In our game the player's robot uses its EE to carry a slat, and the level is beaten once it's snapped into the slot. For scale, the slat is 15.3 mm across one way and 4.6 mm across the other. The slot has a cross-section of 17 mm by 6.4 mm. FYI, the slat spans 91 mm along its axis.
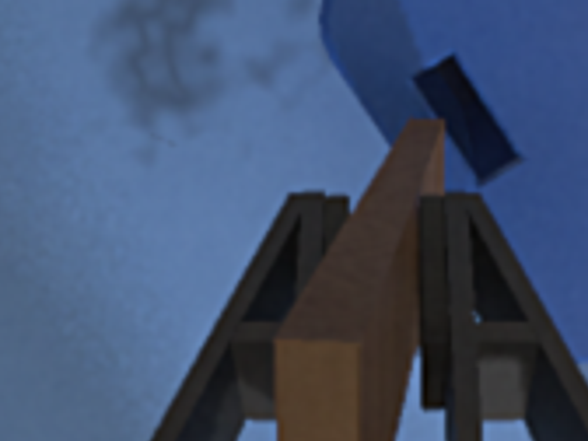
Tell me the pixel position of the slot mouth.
(466, 119)
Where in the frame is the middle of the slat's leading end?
(426, 175)
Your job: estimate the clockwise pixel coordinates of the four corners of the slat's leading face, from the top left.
(409, 117), (445, 118), (443, 233), (408, 232)
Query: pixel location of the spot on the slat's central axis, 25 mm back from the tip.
(411, 216)
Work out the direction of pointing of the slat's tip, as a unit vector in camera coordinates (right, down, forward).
[0.10, -0.25, 0.96]
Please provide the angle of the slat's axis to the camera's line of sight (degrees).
11°
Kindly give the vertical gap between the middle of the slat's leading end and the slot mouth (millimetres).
2 mm
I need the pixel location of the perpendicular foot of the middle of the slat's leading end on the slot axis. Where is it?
(467, 125)
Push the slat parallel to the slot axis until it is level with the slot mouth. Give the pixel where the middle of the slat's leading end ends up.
(425, 169)
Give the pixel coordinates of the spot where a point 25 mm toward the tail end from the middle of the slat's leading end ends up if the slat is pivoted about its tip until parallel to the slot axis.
(434, 251)
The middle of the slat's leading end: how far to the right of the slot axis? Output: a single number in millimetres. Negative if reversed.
-6
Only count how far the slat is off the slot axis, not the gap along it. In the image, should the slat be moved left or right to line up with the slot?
Right
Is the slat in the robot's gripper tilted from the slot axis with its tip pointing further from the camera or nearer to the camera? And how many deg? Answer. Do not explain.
further, 10°
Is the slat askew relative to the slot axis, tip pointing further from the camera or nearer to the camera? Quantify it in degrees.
further, 10°
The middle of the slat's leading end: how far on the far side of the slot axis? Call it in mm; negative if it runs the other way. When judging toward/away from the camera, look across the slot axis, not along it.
6
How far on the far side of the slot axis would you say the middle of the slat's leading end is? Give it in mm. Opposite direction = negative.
6
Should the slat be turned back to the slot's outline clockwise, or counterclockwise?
counterclockwise
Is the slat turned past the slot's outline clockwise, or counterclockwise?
clockwise
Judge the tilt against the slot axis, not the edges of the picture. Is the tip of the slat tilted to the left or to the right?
The tip is tilted to the right.
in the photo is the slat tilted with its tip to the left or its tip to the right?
right
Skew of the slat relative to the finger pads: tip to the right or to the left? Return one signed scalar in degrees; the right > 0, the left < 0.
6
